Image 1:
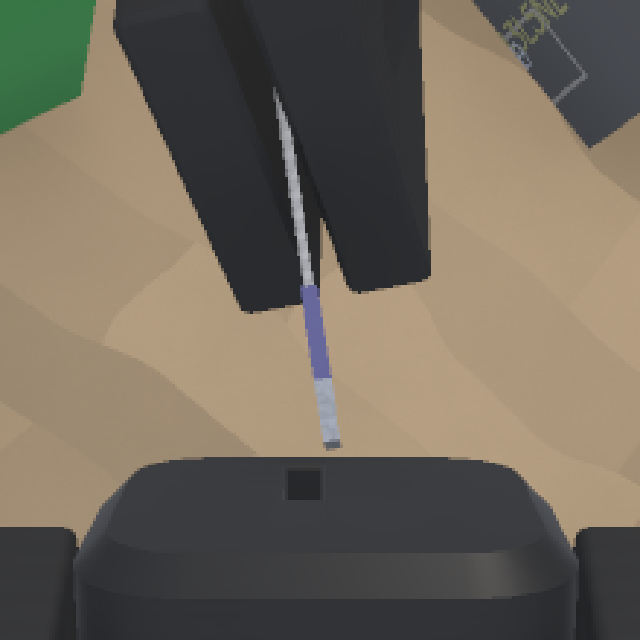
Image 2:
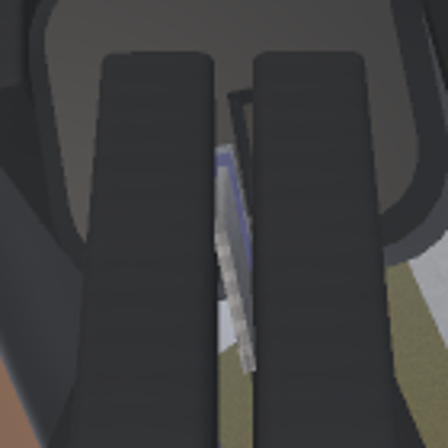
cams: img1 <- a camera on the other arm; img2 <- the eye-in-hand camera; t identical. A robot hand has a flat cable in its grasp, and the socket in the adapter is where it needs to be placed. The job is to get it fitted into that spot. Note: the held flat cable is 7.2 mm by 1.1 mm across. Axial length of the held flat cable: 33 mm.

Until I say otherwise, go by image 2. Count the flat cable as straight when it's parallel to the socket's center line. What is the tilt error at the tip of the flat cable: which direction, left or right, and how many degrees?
Left, 12°
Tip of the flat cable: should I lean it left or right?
Right.
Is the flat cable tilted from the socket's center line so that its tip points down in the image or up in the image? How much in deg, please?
Up, 16°
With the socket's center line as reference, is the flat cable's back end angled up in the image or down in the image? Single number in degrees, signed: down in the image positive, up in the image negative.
16
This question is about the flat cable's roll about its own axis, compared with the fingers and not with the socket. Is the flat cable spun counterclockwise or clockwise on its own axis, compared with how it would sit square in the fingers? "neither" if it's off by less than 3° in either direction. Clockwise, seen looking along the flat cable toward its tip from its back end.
Counterclockwise
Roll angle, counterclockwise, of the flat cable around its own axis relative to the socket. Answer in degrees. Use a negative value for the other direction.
0
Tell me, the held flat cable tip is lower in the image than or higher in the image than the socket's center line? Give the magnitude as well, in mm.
Lower, 3.4 mm
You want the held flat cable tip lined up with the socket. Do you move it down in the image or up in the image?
Up
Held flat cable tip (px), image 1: [332, 445]
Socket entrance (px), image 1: [302, 481]
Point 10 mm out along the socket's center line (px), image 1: [302, 326]
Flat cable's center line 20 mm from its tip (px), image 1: [288, 146]
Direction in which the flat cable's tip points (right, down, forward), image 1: [0.15, 0.99, -0.01]
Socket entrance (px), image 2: [257, 150]
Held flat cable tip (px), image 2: [234, 196]
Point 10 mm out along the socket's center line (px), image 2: [228, 128]
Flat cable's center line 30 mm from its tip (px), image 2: [234, 290]
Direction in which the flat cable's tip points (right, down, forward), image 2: [-0.04, -0.10, 0.99]
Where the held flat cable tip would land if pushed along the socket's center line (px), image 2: [239, 198]
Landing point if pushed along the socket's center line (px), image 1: [332, 469]
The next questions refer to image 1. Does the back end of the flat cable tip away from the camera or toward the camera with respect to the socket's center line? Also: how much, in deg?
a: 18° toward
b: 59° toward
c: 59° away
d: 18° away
d
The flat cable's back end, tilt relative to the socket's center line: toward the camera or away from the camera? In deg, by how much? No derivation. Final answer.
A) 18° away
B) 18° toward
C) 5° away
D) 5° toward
A
